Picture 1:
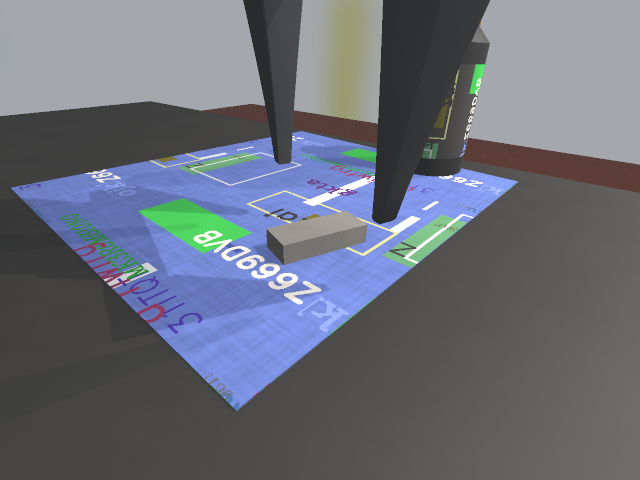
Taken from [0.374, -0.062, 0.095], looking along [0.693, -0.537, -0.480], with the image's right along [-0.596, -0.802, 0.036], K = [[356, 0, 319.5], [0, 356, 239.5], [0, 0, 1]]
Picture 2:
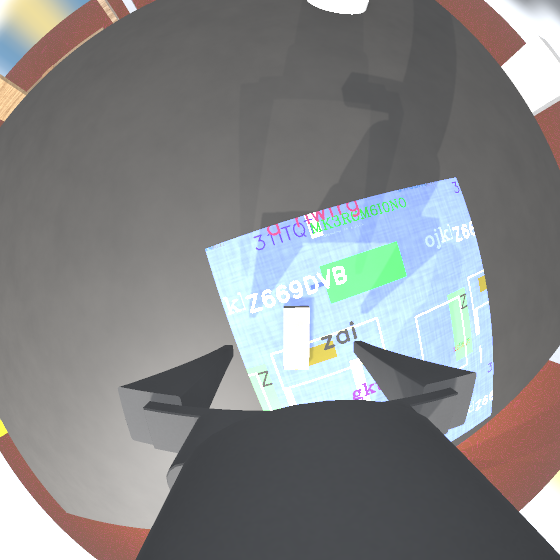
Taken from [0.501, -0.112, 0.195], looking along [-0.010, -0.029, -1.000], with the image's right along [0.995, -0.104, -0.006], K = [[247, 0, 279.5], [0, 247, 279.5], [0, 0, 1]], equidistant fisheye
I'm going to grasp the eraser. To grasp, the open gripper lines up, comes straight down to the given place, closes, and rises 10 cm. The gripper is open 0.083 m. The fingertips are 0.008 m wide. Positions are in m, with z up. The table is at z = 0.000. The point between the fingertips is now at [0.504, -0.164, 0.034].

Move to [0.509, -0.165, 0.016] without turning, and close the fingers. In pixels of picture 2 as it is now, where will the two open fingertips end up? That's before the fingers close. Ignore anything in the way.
[244, 343] and [353, 339]

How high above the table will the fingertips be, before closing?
0.016 m

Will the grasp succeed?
No.

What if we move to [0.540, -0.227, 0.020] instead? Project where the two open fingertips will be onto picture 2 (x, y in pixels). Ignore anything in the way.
[293, 413] and [390, 402]
